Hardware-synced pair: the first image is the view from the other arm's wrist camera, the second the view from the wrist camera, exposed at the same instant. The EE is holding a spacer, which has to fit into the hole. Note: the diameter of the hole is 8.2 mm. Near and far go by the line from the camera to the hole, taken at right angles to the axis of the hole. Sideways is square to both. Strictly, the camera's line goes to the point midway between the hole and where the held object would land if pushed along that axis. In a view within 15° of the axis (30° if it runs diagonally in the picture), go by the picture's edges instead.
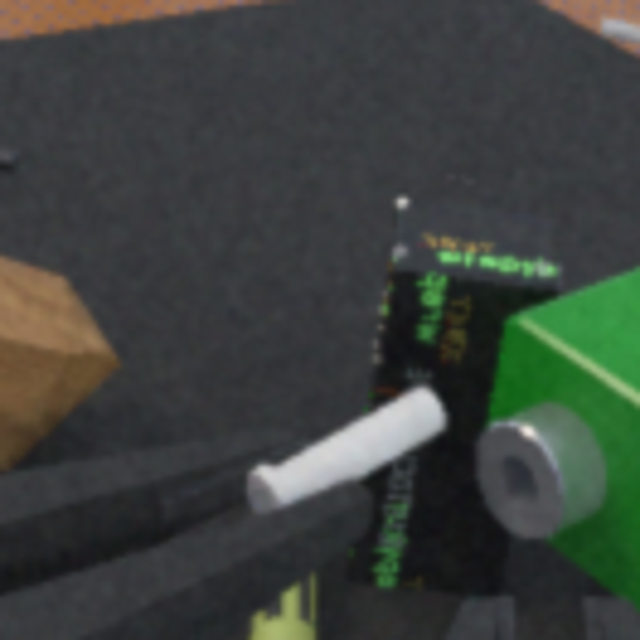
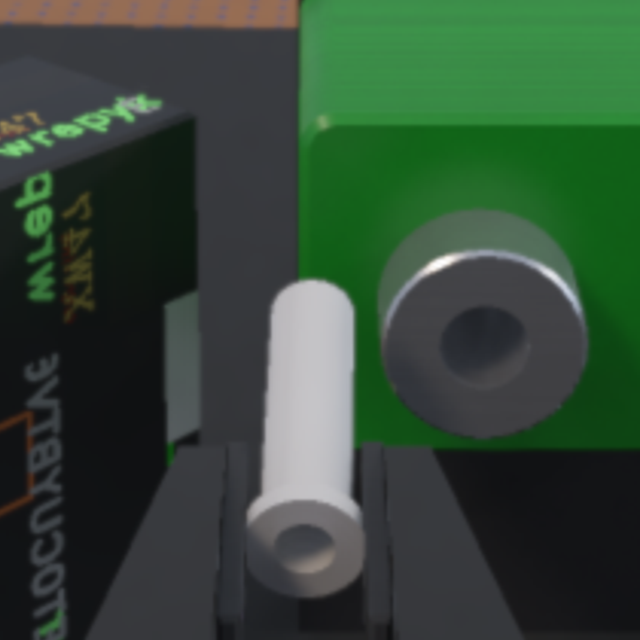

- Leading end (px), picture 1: (429, 409)
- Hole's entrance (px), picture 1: (517, 482)
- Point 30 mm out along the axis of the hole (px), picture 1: (367, 553)
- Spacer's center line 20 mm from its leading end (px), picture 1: (324, 469)
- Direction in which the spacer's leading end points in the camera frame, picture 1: [0.72, -0.36, 0.59]
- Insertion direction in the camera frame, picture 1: [0.69, -0.22, 0.69]
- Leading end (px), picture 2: (312, 314)
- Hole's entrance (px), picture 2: (484, 347)
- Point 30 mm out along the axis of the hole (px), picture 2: (510, 517)
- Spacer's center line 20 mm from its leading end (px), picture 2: (307, 460)
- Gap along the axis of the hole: 0.0052 m
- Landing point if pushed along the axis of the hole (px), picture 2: (312, 289)
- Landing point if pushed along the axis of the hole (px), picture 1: (453, 399)
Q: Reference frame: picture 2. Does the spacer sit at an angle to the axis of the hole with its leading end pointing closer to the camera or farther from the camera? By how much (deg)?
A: 10° closer
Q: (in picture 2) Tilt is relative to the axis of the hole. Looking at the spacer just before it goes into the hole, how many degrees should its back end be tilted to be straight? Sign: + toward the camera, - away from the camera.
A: +10°
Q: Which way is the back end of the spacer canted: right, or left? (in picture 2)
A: It's canted left.
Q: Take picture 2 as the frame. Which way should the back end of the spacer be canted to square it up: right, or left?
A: It should be canted right.
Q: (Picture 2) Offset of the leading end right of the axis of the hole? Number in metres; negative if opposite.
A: -0.0151
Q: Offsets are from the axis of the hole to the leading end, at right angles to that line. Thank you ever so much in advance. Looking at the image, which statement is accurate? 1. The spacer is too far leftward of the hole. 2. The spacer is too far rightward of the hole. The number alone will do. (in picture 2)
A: 1
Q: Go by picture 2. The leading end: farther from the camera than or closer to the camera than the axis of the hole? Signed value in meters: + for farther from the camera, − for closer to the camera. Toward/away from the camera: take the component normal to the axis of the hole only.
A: -0.0071
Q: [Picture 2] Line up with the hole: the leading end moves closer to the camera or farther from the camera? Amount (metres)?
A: 0.0071 m farther
